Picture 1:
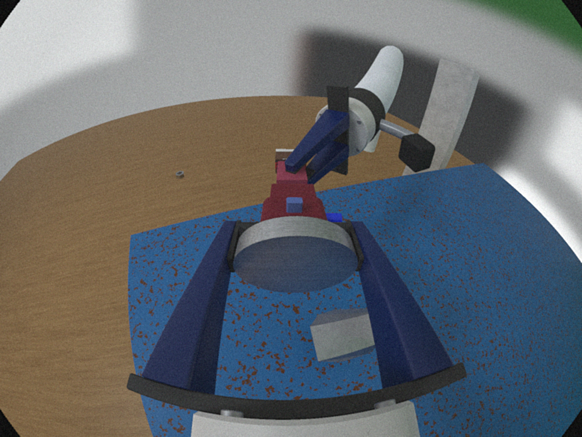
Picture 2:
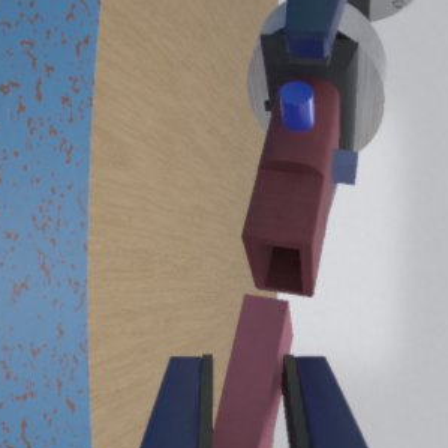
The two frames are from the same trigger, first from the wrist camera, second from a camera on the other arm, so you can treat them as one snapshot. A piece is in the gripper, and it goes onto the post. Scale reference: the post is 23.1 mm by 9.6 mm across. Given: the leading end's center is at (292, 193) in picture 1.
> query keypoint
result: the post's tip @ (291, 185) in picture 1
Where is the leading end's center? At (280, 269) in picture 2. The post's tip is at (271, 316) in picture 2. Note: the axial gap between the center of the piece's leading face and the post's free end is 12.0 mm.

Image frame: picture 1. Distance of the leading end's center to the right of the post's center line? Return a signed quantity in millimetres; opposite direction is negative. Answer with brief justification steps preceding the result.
Leading end at (292, 193), post at (291, 185)
Gap along the axis ≈ 12.0 mm
Pushed straight on, it lands at (291, 185)
Its miss has a component of 0.1 px right
Scale that way ≈ 1.33 px/mm
Offset = 0.1 / 1.33 = 0.1 mm
Final answer: 0.1

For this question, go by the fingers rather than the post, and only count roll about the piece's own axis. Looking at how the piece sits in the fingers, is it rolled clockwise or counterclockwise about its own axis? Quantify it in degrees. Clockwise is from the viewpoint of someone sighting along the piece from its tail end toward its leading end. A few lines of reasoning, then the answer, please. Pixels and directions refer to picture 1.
Across its leading end, its midline runs from (271, 193) to (313, 193)
Square in the fingers, that would run from (271, 193) to (313, 193)
So it's rolled about 0°
Final answer: 0°

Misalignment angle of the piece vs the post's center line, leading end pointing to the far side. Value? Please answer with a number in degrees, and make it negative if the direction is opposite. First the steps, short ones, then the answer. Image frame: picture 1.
If it were straight, the piece would be seen about 30° from end-on
It's seen about 30° from end-on
Its tail end leans 30 - 30 = 0°
Final answer: 0

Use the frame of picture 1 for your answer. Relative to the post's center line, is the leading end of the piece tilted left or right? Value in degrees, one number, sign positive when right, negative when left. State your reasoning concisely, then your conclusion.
Leading end at (292, 193)
50 mm back along its center line: (294, 241)
If it were straight, that would be at (295, 242)
The difference has a component of 0.2 px left
At about 1.94 px/mm, that's 0.2 / 1.94 = 0.1 mm
Its tail end leans asin(0.1 / 50) = 0° that way
Final answer: 0

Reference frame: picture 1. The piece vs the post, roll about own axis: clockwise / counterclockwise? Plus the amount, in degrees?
0°
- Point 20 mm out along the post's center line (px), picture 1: (292, 199)
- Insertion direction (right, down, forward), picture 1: [-0.02, -0.60, 0.80]
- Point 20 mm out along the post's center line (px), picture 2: (286, 240)
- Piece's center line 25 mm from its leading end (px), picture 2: (298, 183)
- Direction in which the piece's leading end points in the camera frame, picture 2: [-0.22, 0.94, -0.26]
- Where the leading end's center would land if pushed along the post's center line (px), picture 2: (270, 316)
